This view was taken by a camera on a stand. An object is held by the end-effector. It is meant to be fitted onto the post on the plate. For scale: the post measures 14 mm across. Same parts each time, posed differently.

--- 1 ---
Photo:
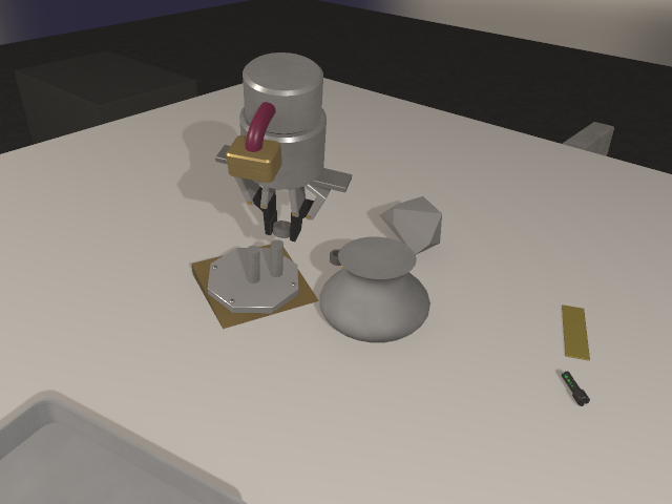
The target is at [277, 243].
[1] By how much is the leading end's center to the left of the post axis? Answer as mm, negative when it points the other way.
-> -5.4
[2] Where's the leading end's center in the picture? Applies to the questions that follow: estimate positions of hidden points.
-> [282, 233]
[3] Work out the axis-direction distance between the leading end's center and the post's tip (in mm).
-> 11.9 mm

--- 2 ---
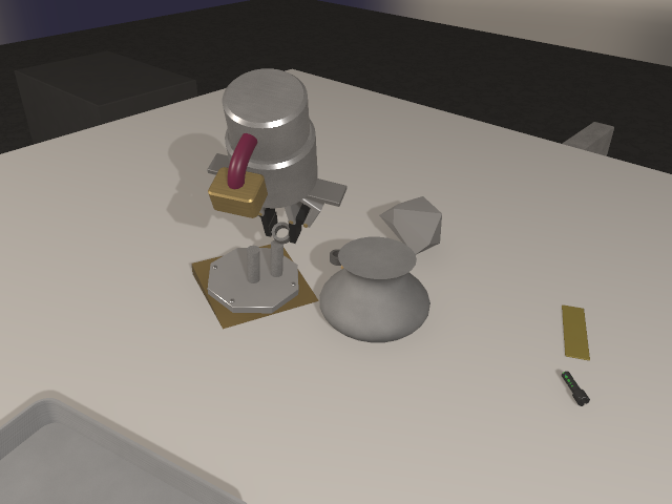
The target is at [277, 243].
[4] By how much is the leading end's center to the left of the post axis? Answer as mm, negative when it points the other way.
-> -6.0
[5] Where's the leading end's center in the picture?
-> [283, 234]
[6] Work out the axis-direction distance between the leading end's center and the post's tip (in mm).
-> 14.3 mm

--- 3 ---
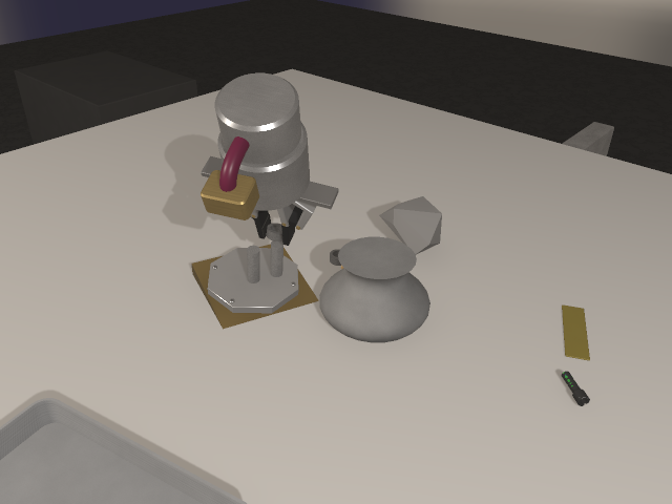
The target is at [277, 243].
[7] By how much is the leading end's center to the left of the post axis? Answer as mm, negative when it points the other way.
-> +1.5
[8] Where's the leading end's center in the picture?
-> [276, 236]
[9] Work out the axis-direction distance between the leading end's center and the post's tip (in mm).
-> 9.1 mm

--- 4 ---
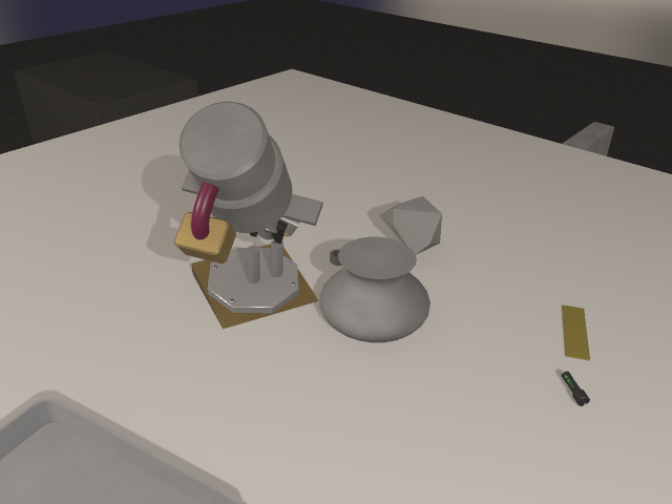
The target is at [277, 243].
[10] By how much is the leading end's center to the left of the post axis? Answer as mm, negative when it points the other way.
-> +10.8
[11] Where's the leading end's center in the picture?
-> [267, 233]
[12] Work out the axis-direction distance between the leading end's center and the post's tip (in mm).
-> 17.5 mm

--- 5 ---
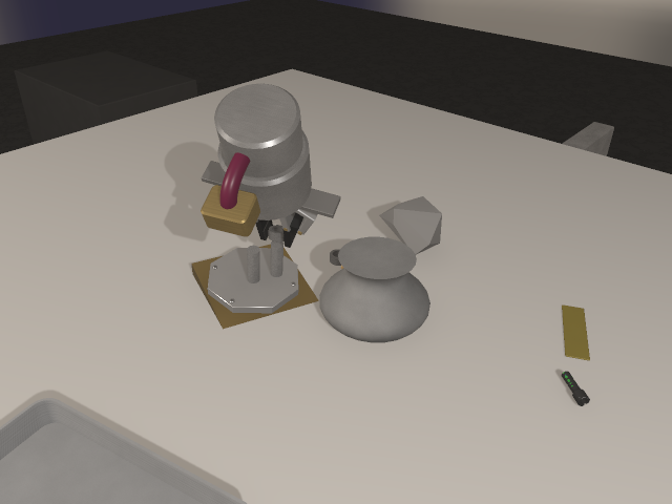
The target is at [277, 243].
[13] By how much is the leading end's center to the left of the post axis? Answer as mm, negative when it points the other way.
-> -0.9
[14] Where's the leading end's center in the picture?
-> [278, 237]
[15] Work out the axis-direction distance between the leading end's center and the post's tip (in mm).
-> 10.7 mm

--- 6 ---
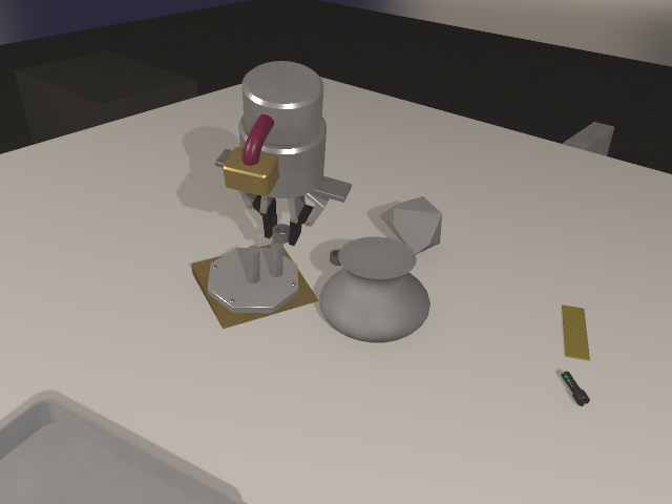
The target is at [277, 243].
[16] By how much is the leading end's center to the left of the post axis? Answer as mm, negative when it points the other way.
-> -5.0
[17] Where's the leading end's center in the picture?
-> [282, 237]
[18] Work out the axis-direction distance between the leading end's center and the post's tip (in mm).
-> 8.2 mm

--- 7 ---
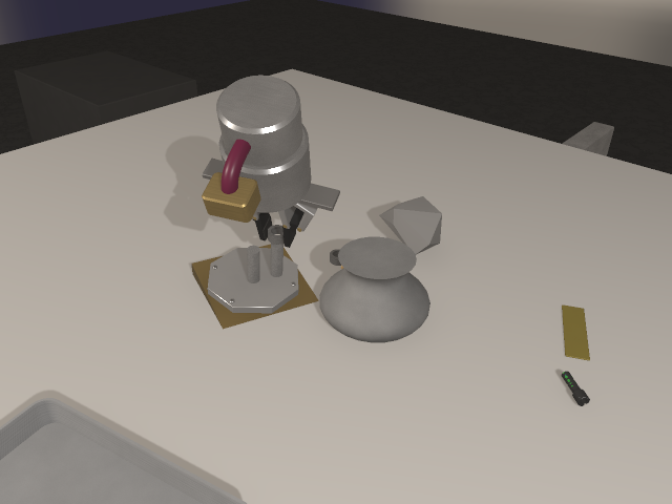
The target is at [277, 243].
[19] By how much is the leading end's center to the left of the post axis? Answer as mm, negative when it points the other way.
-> 0.0
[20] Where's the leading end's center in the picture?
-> [277, 238]
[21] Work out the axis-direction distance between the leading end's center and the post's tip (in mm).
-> 7.5 mm

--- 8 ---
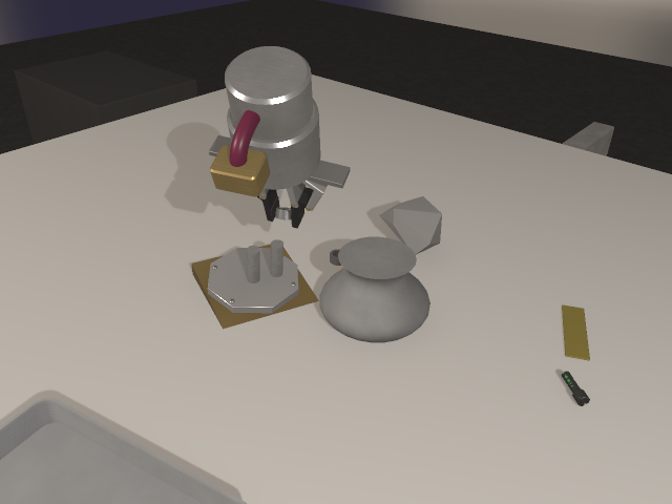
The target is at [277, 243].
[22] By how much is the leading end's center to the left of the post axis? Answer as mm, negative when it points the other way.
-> -7.8
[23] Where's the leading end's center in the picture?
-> [285, 218]
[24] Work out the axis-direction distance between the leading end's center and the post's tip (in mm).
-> 33.9 mm
